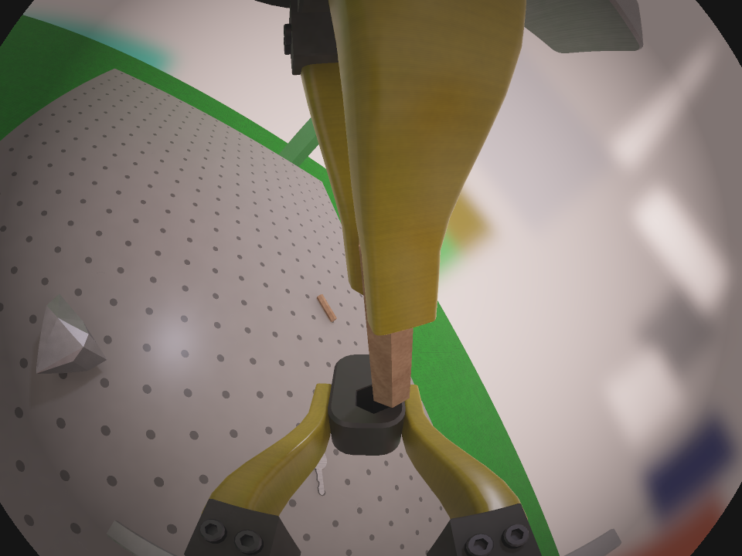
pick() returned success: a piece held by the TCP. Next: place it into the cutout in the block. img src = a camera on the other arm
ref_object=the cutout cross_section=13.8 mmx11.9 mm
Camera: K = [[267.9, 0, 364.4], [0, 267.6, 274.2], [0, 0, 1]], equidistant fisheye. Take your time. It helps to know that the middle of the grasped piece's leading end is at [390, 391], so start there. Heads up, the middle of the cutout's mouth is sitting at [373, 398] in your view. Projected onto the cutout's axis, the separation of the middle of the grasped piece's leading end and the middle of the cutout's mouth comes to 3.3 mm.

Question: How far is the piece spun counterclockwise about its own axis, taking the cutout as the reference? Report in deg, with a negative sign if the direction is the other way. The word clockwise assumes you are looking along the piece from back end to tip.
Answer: +1
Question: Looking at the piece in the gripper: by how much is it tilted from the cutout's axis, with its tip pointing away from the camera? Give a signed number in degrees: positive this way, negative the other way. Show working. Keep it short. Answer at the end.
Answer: If it were straight, the piece would be seen about 44° from end-on
It's seen about 37° from end-on
Its back end leans 44 - 37 = 7° toward the camera, so its tip points away from the camera
=> +7
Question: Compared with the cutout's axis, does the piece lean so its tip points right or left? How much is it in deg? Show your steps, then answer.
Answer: Tip at [390, 391]
20 mm back along its center line: [390, 349]
If it were straight, that would be at [395, 344]
The difference has a component of 5.0 px left
At about 3.48 px/mm, that's 5.0 / 3.48 = 1.4 mm
Its back end leans asin(1.4 / 20) = 4° that way, so its tip points right
=> right, 4°
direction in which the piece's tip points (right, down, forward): [0.08, 0.88, 0.47]
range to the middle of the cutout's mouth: 9.4 cm
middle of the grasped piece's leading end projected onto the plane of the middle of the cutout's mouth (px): [390, 398]
